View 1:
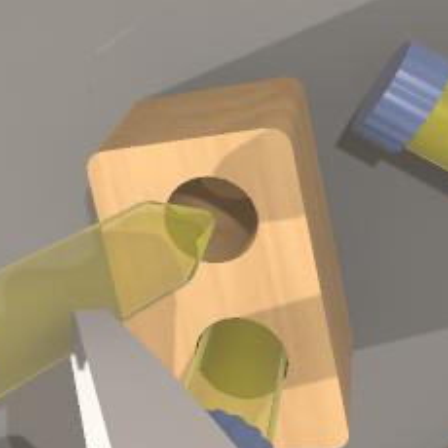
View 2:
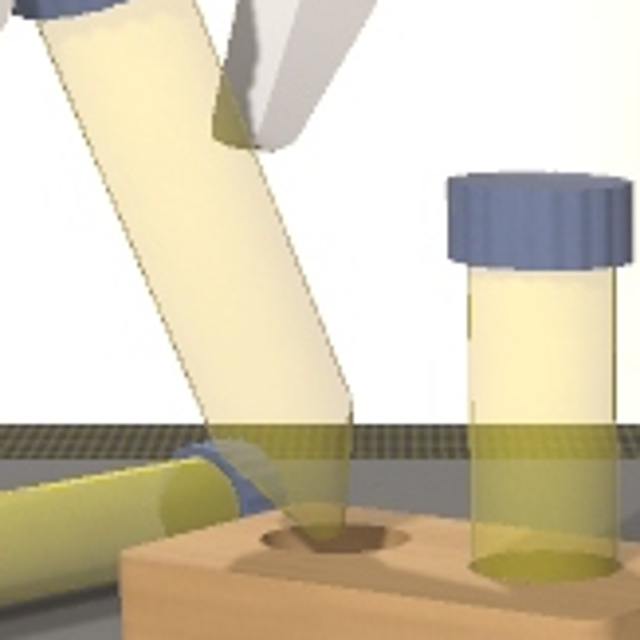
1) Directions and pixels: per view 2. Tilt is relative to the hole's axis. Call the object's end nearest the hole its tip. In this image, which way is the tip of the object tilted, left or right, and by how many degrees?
Right, 18 degrees

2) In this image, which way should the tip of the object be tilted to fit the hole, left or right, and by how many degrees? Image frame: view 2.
Left, 18 degrees

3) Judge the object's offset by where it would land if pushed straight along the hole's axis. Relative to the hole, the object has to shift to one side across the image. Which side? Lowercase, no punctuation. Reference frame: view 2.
right

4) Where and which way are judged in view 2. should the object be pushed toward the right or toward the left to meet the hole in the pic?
toward the right

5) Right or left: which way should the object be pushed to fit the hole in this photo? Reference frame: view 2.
It should be pushed to the right.

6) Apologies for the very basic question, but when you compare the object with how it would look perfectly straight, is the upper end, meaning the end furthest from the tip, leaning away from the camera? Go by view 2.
No
